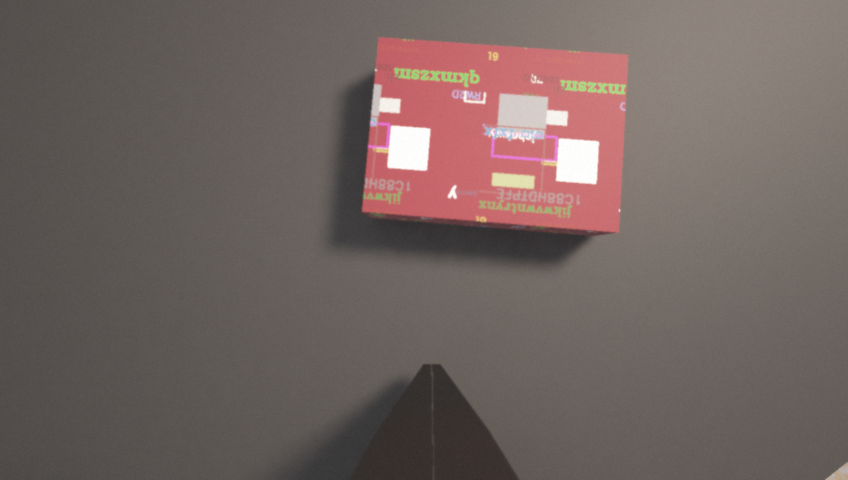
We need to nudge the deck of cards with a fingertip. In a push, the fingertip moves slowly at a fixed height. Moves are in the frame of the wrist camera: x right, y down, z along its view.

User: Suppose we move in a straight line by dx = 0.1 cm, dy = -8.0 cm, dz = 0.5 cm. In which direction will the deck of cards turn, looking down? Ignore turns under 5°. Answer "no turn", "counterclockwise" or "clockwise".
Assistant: clockwise

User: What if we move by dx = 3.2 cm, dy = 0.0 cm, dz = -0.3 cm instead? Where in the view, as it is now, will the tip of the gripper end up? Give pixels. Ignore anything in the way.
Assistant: (528, 374)

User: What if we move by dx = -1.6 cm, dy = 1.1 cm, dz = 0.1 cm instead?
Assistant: (384, 400)

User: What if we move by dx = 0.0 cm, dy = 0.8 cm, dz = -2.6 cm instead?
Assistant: (434, 434)
